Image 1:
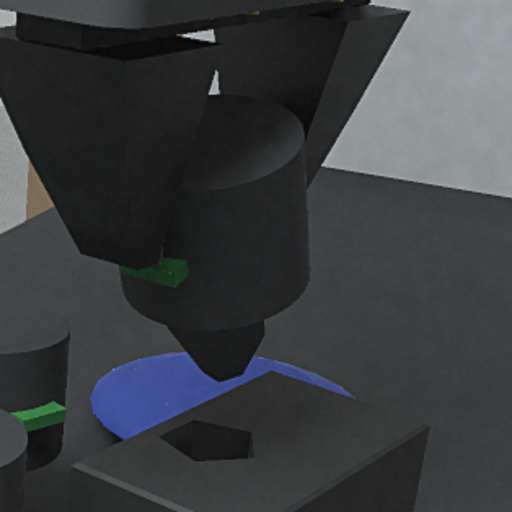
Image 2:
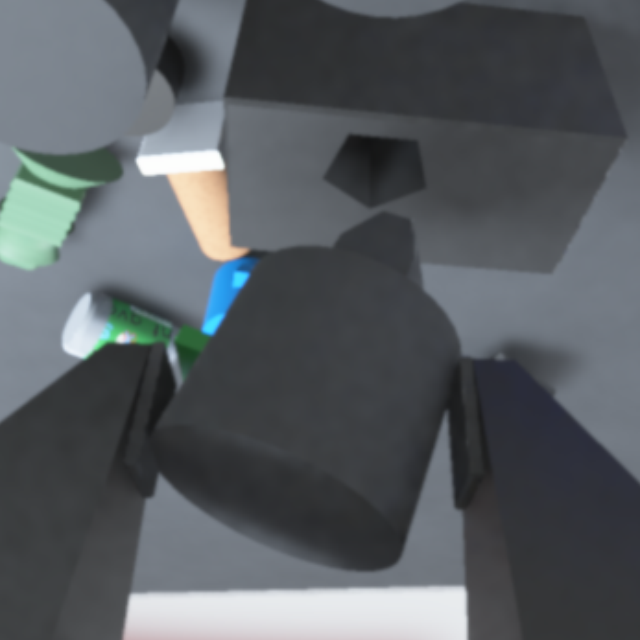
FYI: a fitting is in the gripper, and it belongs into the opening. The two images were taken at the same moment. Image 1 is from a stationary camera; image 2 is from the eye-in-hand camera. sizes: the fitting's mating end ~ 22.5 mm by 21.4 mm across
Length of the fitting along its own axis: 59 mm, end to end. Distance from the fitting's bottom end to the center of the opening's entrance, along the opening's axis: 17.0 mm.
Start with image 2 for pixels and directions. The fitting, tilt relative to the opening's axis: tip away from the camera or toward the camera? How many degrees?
away, 3°
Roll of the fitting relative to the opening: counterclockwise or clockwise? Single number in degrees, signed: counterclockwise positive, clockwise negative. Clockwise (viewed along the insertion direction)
3
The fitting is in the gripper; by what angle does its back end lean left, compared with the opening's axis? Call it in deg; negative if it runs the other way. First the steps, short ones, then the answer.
Tip at (395, 228)
50 mm back along its center line: (295, 449)
If it were straight, that would be at (401, 473)
The difference has a component of 104.9 px left
At about 6.49 px/mm, that's 104.9 / 6.49 = 16.2 mm
Its back end leans asin(16.2 / 50) = 19° that way, so its tip points right
So: 19
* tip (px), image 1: (223, 369)
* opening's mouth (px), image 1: (210, 441)
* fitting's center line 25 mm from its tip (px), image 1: (215, 279)
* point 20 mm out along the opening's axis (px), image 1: (219, 362)
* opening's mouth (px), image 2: (377, 171)
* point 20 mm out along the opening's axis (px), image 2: (377, 241)
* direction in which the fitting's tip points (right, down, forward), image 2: [0.34, -0.69, 0.64]
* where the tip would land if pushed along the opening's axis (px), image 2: (393, 169)
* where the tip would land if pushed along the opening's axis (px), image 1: (215, 435)
